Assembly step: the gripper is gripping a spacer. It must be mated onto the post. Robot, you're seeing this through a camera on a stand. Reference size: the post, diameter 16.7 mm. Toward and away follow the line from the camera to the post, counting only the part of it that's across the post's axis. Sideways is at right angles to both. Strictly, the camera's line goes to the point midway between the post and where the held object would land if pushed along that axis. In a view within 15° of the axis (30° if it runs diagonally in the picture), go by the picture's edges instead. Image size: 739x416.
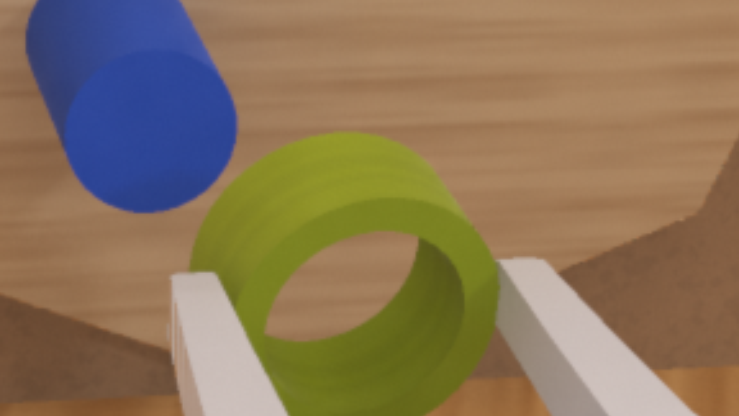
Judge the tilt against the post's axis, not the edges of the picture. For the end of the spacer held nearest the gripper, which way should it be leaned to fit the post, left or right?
left

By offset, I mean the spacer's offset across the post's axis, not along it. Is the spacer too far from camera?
Yes

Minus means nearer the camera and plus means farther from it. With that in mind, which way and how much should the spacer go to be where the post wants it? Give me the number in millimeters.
-11.7 mm

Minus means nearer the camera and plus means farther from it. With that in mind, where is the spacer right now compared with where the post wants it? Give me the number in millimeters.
+11.7 mm

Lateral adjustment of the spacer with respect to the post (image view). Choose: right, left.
Left

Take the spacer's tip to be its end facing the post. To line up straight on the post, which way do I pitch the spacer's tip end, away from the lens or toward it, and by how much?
Away from the lens, 10°

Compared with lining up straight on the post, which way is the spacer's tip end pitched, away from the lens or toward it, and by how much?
Toward the lens, 10°
